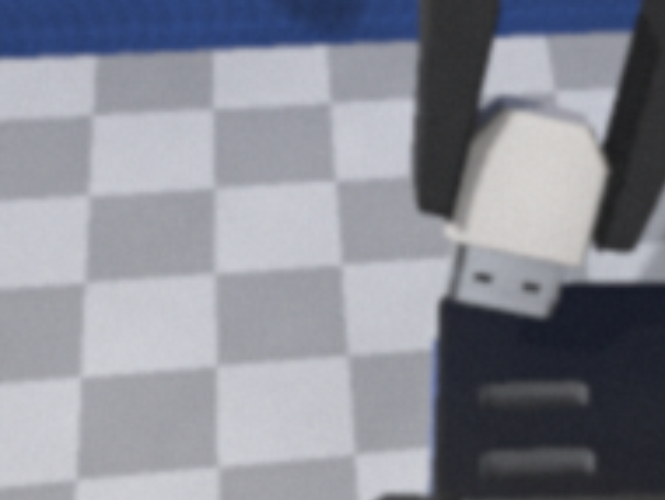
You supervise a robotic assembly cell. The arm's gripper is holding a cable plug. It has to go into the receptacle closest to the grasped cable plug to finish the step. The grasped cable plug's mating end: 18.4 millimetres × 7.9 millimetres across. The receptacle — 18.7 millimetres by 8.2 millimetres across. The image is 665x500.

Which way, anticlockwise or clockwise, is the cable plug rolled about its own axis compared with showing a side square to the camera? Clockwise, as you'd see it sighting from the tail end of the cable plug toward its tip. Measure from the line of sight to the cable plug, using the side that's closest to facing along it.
anticlockwise

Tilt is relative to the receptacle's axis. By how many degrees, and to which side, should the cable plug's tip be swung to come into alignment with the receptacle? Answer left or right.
15 degrees, right

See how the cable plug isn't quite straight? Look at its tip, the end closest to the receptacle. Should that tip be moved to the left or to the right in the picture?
Right

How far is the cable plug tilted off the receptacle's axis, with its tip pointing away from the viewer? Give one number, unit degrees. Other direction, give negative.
-5

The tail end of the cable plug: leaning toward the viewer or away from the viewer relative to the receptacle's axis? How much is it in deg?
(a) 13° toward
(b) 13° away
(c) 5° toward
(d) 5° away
d
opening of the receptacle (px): (533, 395)
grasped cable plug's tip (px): (498, 299)
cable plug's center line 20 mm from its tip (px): (525, 190)

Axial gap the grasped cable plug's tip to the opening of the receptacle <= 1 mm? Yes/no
no
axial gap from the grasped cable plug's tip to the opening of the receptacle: 19.4 mm
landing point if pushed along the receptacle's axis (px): (503, 395)
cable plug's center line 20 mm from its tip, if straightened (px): (492, 191)
